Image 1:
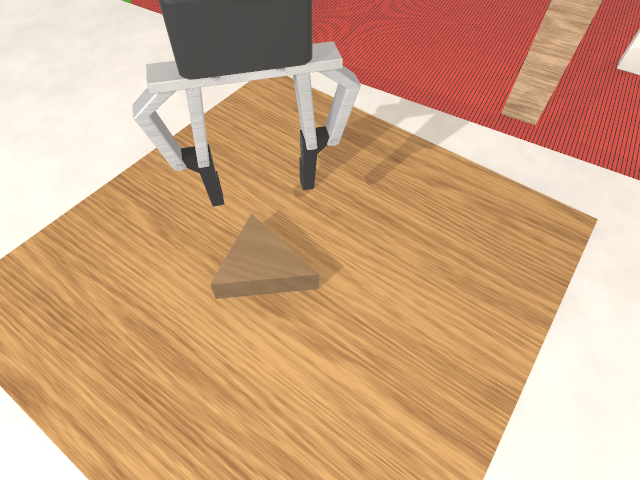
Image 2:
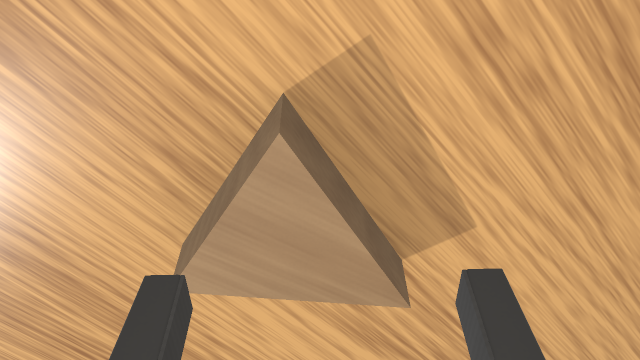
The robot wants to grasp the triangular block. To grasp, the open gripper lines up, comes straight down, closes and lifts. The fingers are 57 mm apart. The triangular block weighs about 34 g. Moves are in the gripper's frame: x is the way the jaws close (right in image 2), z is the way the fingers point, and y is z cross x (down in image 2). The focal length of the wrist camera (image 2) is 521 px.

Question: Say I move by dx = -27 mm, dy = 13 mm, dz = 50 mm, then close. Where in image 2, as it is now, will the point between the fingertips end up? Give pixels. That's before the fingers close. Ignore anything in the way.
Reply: (233, 195)

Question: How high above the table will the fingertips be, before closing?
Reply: 12 mm

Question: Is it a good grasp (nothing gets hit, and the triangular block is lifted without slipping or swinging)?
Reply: No
